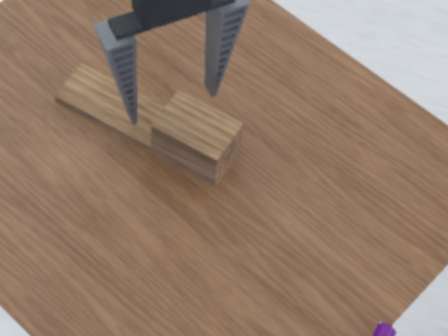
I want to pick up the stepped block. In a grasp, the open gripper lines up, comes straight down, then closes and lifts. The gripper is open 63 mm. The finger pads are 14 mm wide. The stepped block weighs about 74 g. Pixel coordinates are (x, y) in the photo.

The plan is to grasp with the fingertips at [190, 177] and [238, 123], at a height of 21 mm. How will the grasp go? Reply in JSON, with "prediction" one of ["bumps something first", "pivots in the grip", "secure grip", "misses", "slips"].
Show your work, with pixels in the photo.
Way in: clear.
The fingers overlap it by 18 mm from their tips.
Width at the pads: 39 mm
Once gripped, the pads press on it about 5° from head-on.
Weight: about 74 g
Center of mass: [173, 129], 39 mm horizontally from the middle of where it's gripped
The pads can hold that.
Answer: {"prediction": "secure grip"}
